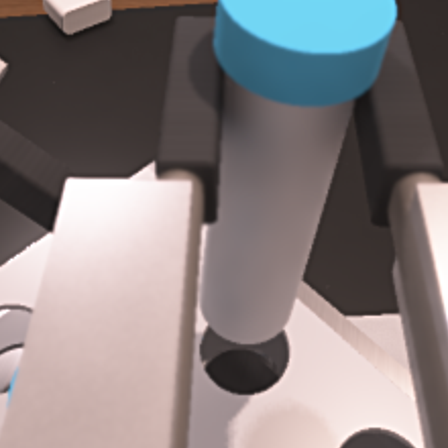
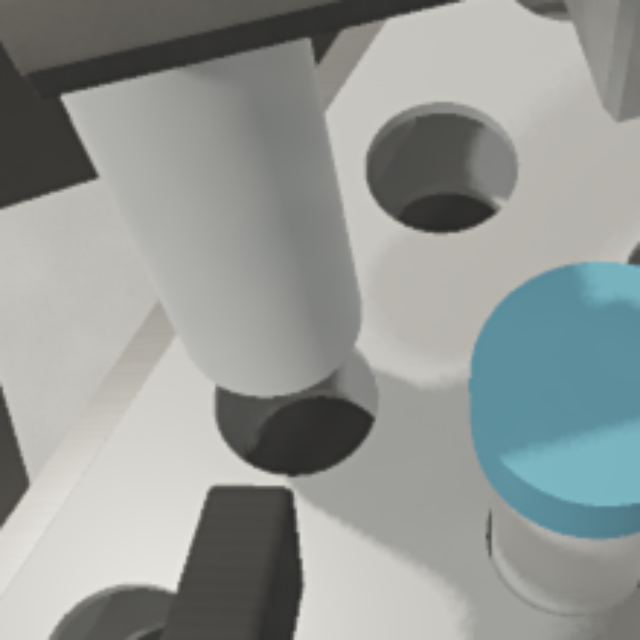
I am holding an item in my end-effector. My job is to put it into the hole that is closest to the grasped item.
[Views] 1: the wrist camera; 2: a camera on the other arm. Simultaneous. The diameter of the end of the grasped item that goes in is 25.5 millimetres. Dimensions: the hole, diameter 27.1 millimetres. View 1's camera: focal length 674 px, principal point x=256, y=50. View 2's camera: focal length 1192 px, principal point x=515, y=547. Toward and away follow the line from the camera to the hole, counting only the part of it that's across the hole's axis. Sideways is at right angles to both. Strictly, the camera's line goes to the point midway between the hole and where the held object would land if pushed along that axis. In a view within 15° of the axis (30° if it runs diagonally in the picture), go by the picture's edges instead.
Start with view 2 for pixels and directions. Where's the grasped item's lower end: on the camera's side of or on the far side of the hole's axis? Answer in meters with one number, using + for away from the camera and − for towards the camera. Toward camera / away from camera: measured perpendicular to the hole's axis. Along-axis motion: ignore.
-0.0016
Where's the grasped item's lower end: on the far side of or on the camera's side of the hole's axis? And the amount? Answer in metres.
0.0016 m to the camera's side
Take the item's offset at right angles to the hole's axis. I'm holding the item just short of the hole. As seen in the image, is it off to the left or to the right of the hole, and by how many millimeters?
To the right, 0.8 mm
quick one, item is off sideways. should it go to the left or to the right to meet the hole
to the left
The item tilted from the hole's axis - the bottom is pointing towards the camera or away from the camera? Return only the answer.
towards
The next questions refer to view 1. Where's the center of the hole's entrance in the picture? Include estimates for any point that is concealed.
x=245, y=348
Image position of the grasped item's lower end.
x=245, y=299
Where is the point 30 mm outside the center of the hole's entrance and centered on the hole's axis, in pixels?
x=251, y=295
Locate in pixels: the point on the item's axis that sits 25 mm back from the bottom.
x=256, y=247
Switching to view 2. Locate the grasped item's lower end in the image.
x=272, y=318
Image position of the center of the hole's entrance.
x=296, y=399
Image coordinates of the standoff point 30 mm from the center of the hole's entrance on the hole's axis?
x=262, y=309
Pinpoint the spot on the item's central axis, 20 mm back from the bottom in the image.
x=243, y=234
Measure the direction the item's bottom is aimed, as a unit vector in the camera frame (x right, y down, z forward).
[-0.01, 0.35, 0.94]
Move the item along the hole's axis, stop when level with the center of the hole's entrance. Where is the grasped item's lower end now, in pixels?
x=304, y=406
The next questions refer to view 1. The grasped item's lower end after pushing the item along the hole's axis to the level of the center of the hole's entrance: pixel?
x=239, y=351
